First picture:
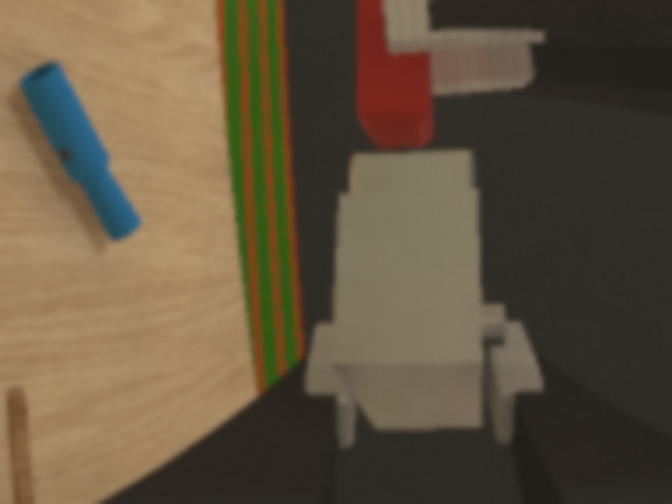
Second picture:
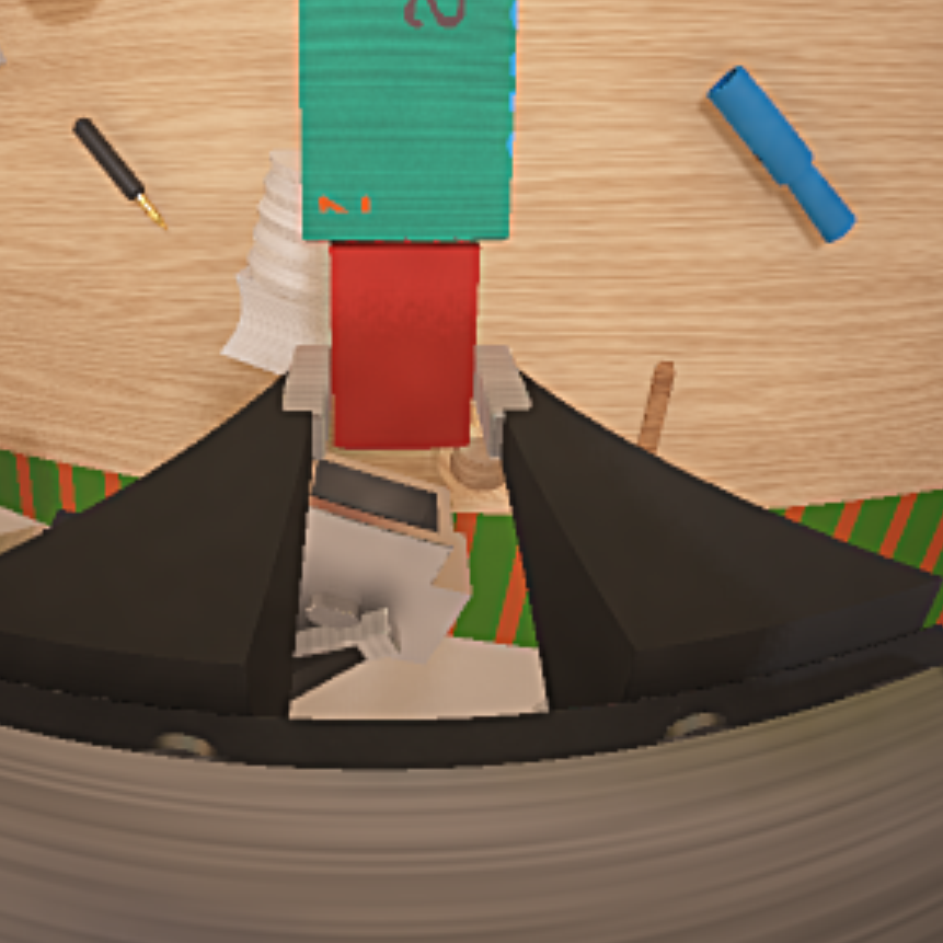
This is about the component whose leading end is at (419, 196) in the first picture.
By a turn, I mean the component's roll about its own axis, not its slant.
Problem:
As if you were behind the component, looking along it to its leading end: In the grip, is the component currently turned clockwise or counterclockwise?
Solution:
Counterclockwise
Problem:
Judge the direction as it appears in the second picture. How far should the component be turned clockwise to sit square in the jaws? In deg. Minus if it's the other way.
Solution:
-6
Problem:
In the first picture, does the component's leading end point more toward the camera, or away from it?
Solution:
Away
